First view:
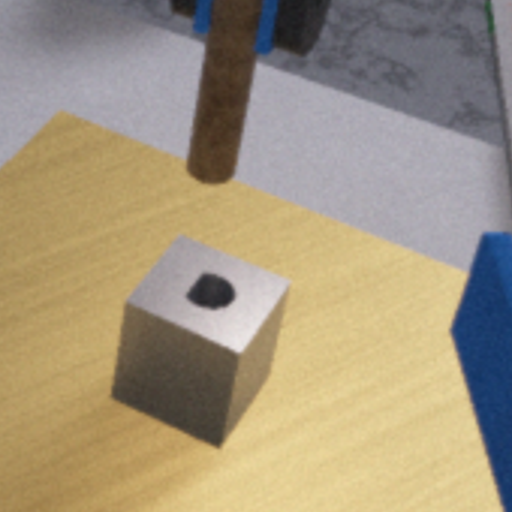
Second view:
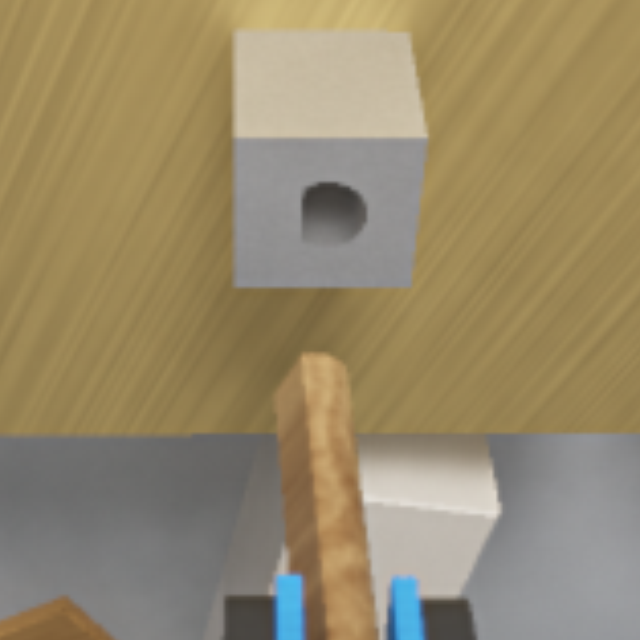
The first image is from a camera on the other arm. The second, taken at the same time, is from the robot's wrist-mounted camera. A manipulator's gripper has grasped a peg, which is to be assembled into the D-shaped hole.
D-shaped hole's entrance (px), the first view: [209, 290]
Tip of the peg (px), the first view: [210, 166]
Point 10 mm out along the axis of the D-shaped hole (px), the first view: [217, 243]
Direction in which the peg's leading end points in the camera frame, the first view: [-0.02, 0.75, 0.67]
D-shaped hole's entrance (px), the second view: [327, 215]
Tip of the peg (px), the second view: [308, 379]
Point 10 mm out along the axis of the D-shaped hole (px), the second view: [331, 273]
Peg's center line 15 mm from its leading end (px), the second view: [320, 505]
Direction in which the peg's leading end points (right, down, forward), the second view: [-0.06, -0.80, 0.60]
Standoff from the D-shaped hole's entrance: 25 mm
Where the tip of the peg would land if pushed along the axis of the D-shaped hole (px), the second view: [299, 224]
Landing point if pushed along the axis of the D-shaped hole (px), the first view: [189, 288]
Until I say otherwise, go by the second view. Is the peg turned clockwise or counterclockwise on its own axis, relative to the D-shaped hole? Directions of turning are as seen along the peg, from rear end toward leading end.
Clockwise
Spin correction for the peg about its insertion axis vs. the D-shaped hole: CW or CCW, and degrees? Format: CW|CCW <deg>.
CCW 23
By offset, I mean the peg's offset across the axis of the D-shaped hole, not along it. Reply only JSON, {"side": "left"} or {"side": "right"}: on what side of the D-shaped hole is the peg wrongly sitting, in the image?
{"side": "left"}
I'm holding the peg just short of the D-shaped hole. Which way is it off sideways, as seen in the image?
Left.
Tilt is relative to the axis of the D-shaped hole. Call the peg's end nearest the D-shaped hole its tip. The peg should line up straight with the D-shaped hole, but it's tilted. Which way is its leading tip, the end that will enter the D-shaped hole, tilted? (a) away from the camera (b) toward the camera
b
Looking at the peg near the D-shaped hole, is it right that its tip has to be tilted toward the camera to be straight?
No
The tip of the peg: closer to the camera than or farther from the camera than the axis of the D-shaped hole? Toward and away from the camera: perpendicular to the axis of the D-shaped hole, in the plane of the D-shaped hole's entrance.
Farther
